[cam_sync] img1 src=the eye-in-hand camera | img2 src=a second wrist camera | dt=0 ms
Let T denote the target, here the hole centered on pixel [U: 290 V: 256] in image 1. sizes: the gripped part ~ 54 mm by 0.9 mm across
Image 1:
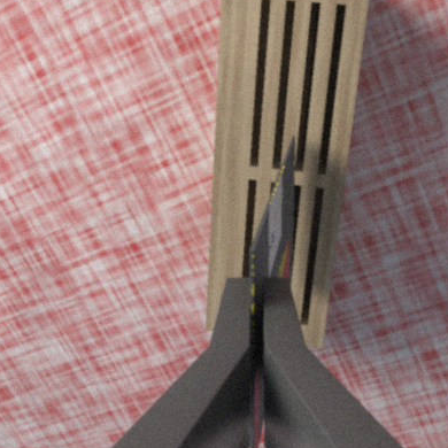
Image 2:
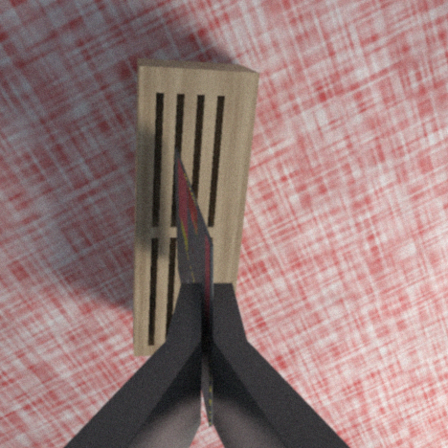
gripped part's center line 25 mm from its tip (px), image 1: (284, 241)
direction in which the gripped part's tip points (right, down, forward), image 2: [-0.16, -0.36, 0.92]
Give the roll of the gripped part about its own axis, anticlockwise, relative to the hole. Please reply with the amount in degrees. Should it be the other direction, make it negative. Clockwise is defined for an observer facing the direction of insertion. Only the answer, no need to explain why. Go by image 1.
+4
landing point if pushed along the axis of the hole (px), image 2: (176, 208)
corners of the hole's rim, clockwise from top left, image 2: (176, 93), (184, 93), (177, 227), (170, 227)
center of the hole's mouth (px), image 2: (177, 163)
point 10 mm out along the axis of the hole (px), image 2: (179, 171)
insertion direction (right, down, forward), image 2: [-0.16, -0.36, 0.92]
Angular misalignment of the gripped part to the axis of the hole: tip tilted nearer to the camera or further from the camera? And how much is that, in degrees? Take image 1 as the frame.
0 degrees
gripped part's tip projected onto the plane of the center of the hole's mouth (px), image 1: (293, 207)
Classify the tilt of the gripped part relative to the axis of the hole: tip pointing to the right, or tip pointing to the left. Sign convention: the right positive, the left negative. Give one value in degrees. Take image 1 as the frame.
0
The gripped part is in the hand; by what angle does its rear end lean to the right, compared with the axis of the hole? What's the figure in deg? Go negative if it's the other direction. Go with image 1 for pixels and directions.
0
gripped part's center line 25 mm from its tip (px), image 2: (183, 237)
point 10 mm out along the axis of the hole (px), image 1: (287, 269)
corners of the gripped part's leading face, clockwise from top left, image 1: (292, 139), (295, 139), (292, 275), (289, 275)
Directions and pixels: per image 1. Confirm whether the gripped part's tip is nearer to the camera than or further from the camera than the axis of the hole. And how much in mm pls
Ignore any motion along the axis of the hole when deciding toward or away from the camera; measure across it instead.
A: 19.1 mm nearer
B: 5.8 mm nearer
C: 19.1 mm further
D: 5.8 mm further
A
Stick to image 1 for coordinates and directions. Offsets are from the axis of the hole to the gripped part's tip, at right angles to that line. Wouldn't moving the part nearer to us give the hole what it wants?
No
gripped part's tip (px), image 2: (177, 210)
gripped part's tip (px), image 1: (292, 210)
